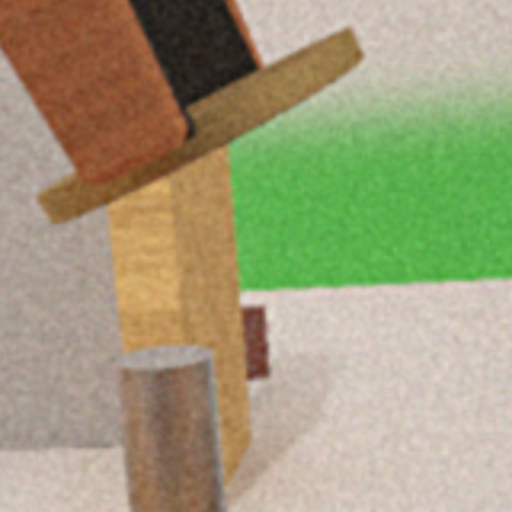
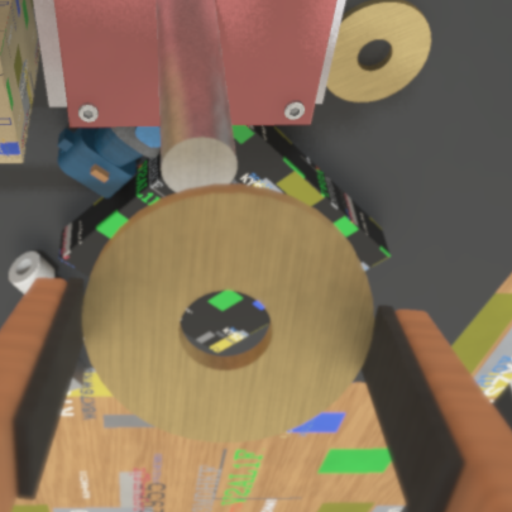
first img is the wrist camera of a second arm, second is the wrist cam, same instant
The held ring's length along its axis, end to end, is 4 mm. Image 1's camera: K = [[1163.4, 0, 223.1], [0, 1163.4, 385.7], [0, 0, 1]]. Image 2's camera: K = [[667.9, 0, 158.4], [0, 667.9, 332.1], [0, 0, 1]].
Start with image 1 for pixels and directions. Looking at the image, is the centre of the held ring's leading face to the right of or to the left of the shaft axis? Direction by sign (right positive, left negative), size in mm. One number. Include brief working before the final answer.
Leading end at [206, 141], shaft at [163, 356]
Gap along the axis ≈ 27.3 mm
Pushed straight on, it lands at [223, 349]
Its miss has a component of 61.3 px right
Scale that way ≈ 7.52 px/mm
Offset = 61.3 / 7.52 = 8.2 mm
Final answer: 8.2

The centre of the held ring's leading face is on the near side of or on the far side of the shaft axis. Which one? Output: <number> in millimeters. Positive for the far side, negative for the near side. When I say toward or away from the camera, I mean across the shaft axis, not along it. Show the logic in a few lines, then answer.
Image 1: leading end at [206, 141], shaft at [163, 356]
Image 2: leading end at [224, 318], shaft at [199, 168]
Let g be the gap along the axis, d the offset away from image 1's camera, and s the offset to the right in image 1
s ≈ 8.2 mm
In image 1 it looks 26.9 mm out along the axis: 0.98 g + 0.22 d - 0.01 s = 26.9
In image 2 it looks 2.1 mm across the axis (right is positive): 1.0 d + 0.09 s = 2.1
Solving: g = 27.2 mm, d = 1.4 mm
Final answer: 1.4

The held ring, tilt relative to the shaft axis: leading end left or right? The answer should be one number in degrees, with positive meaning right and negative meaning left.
23
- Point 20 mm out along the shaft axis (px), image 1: [148, 205]
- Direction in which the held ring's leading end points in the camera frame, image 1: [0.46, 0.85, 0.25]
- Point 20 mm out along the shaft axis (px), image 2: [206, 252]
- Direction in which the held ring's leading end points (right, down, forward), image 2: [0.07, -0.52, 0.85]
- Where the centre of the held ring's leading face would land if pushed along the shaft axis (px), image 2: [213, 201]

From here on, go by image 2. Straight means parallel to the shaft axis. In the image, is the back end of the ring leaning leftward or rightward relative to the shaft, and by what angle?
Leftward, 2°

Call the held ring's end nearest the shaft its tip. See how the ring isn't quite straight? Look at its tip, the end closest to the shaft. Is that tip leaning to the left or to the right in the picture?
Right

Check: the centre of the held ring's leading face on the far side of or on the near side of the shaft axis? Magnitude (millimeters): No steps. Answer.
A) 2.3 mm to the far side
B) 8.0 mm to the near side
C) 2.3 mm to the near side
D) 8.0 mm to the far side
D

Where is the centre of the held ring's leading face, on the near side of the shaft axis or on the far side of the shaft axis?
Far side
